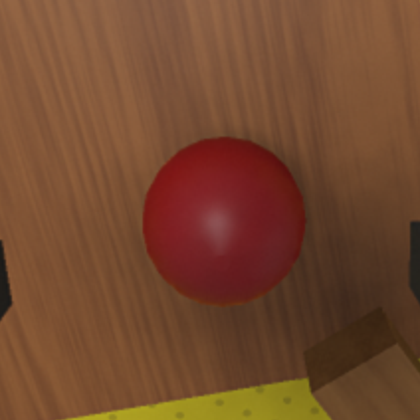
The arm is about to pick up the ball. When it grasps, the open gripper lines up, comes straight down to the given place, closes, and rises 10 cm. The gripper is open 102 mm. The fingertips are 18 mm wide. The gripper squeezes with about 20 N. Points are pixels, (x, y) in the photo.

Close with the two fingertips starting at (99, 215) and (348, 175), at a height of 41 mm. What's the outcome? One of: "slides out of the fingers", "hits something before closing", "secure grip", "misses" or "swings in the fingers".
secure grip
